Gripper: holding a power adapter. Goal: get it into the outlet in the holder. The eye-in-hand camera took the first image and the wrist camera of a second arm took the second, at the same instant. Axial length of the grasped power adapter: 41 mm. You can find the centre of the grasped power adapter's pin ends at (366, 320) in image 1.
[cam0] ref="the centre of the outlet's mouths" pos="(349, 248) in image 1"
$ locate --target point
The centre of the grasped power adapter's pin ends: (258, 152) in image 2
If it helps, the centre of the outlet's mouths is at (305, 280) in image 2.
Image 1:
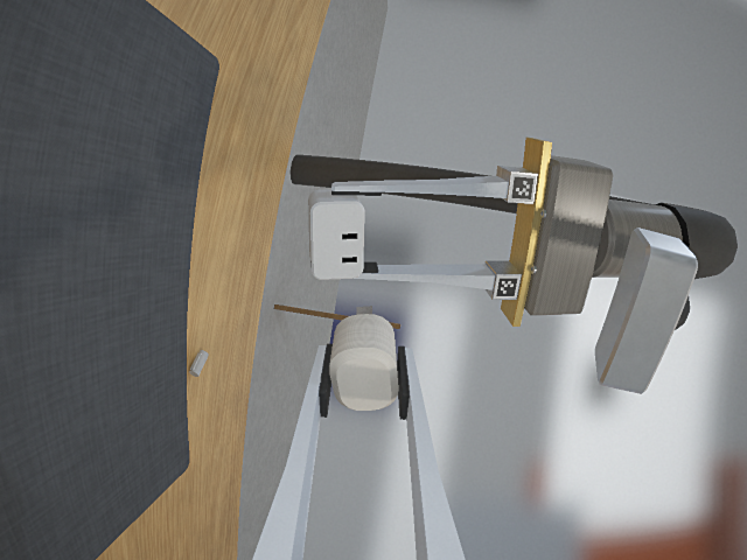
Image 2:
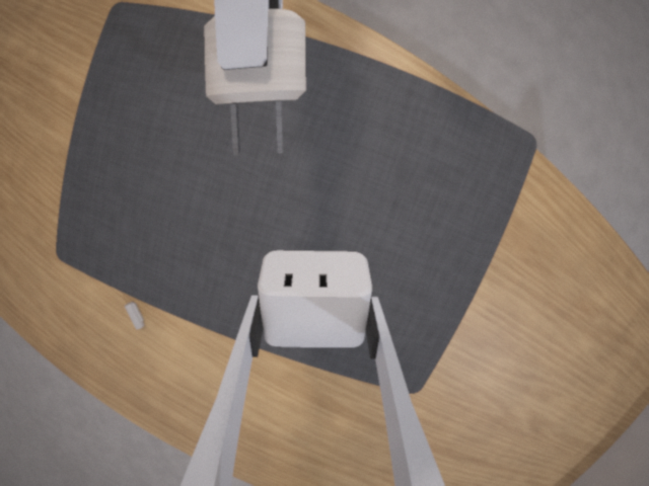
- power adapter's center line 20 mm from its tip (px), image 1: (365, 349)
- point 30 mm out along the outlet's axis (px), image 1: (358, 271)
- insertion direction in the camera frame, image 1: [-0.18, -0.42, 0.89]
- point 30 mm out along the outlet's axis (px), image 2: (305, 208)
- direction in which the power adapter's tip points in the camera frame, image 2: [0.01, 0.92, 0.40]
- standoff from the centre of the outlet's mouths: 4.87 cm
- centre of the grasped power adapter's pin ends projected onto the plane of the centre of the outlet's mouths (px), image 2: (267, 280)
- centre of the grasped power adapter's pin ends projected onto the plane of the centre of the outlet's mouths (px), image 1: (350, 273)
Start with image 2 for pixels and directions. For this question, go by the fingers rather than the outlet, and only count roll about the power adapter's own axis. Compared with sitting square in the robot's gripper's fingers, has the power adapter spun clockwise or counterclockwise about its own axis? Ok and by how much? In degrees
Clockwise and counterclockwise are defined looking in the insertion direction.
8° counterclockwise
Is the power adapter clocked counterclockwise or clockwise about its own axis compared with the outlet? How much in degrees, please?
8° counterclockwise
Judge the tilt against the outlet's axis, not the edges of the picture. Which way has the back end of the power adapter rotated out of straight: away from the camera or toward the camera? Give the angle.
Away from the camera, 11°
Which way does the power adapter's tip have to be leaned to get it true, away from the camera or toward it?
Away
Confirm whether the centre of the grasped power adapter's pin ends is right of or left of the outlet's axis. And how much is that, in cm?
1.39 cm left
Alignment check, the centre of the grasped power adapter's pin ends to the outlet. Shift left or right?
right
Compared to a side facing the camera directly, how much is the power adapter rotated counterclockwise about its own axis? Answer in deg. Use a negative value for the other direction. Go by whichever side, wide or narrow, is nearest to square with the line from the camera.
-3
